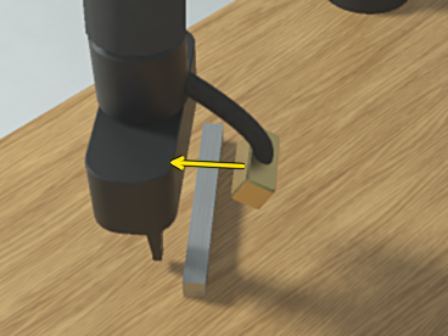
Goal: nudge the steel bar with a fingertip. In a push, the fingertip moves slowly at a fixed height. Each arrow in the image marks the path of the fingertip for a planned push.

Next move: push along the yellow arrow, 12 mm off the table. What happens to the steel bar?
It slides, and turns counterclockwise by about 25° (seen from above).
